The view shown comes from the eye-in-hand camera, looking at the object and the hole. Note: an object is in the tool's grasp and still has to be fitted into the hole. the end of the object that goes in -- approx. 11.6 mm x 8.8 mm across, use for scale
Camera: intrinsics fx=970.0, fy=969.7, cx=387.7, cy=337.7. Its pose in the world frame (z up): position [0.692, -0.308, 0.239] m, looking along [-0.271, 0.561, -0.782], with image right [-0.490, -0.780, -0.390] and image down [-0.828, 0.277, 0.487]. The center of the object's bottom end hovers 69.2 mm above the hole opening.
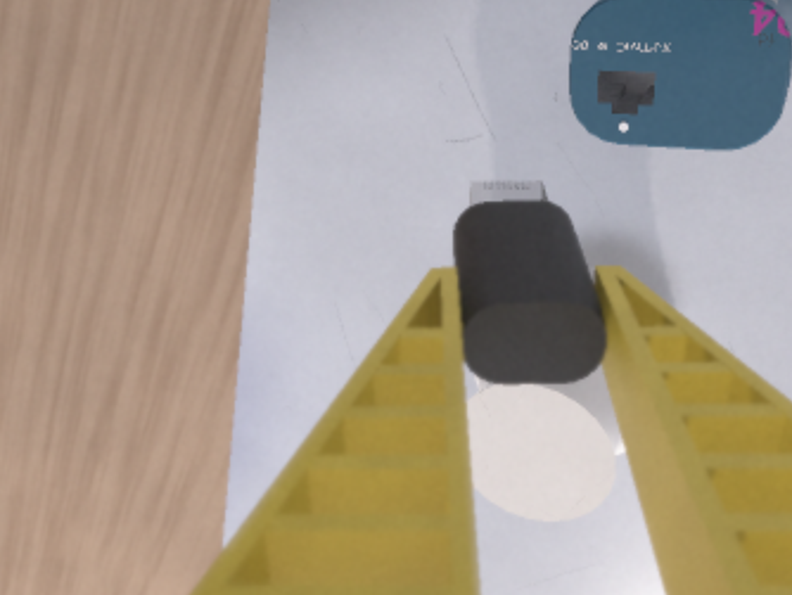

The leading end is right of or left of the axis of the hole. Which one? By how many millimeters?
left, 6 mm

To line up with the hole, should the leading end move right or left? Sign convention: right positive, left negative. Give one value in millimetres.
6

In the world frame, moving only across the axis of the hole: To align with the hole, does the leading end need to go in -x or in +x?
-x

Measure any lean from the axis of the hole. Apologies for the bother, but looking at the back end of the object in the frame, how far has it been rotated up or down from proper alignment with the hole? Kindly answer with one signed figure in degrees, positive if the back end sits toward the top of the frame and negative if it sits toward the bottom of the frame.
+3°

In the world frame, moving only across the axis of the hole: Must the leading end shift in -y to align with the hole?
yes

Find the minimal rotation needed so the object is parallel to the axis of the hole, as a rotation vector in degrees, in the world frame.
[-19, 9, 0]

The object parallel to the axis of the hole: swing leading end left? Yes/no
no

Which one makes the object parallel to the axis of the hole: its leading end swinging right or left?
right

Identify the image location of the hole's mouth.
[625, 87]

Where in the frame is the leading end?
[505, 199]

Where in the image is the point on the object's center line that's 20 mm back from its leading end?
[515, 249]

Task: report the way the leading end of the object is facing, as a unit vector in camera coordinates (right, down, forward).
[0.03, -0.49, 0.87]

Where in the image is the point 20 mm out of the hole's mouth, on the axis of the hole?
[606, 116]

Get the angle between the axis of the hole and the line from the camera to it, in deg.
19 degrees

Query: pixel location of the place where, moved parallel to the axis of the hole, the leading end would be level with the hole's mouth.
[598, 81]
